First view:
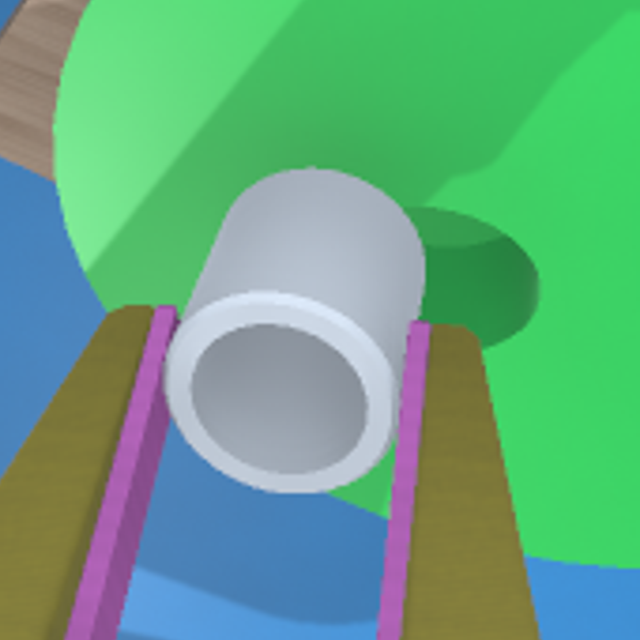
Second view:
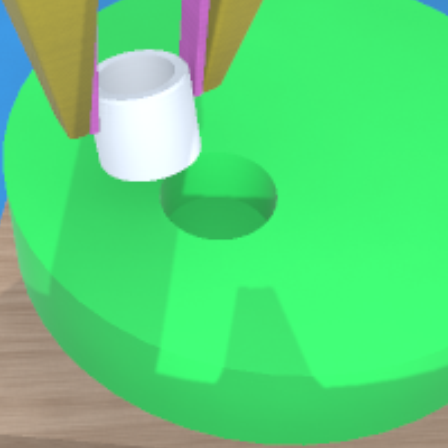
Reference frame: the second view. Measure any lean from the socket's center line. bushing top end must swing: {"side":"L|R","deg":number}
{"side":"R","deg":8}
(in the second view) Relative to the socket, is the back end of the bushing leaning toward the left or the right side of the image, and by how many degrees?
Toward the left side, 8 degrees
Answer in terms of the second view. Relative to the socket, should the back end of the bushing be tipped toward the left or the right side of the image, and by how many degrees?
Toward the right side, 8 degrees
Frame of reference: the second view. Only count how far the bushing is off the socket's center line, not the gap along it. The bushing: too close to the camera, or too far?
Too far
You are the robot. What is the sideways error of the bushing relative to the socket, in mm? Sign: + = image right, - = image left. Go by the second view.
-13 mm
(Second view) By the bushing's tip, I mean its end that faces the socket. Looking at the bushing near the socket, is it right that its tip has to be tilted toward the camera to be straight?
No
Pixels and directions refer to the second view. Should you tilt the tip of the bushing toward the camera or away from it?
away
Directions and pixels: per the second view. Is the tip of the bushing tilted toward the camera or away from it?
toward
